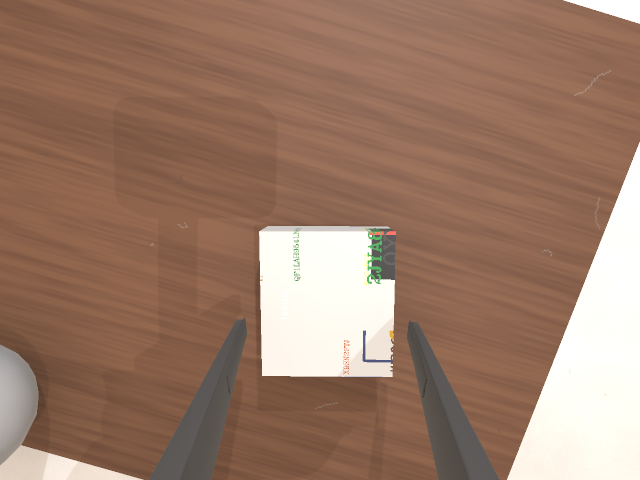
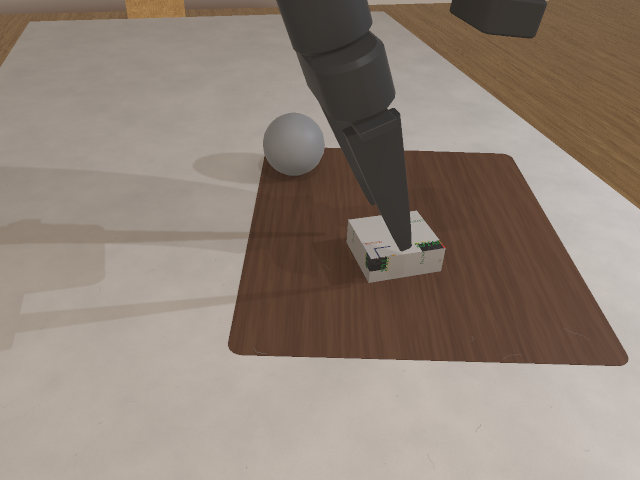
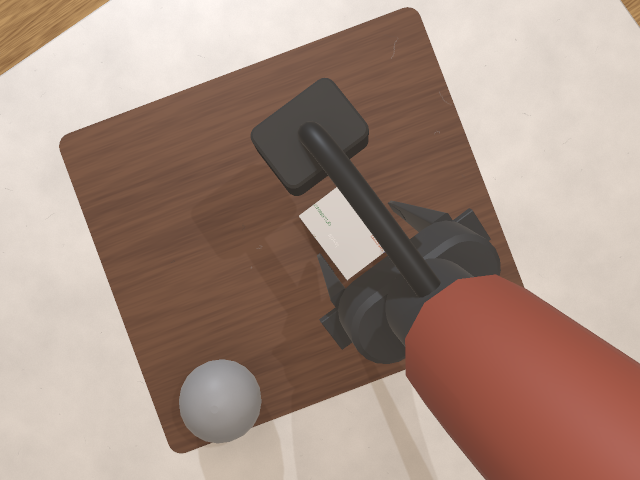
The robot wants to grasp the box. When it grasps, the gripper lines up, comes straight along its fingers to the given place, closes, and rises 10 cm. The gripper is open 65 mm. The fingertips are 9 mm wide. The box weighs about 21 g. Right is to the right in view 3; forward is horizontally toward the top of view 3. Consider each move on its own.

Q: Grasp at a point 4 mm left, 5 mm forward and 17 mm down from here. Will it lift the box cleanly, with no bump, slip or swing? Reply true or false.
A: true

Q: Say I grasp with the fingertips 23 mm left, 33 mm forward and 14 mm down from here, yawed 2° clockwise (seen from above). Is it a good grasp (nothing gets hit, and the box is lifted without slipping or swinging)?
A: Yes.

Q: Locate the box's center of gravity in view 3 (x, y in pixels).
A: [350, 227]

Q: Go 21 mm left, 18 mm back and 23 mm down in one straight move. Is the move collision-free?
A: No.

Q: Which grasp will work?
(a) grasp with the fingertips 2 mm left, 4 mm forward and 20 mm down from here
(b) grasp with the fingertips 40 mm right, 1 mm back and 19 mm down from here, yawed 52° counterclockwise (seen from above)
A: (a)

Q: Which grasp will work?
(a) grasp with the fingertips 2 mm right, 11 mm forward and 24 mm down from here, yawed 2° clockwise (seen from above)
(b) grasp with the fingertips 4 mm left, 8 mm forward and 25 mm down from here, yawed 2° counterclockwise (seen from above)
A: (b)

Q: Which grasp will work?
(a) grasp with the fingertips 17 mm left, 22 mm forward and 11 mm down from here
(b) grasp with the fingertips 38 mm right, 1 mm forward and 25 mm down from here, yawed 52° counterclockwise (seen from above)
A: (a)

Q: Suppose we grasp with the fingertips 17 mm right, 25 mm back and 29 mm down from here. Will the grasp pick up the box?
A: No.

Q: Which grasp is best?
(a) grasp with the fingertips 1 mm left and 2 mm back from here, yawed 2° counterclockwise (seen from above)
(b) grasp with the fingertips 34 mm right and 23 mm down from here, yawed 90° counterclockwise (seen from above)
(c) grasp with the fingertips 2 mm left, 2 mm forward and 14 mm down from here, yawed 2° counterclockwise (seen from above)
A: (c)

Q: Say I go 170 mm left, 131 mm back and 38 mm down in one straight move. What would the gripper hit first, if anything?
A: The box

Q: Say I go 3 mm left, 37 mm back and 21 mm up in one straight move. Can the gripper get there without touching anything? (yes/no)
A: yes
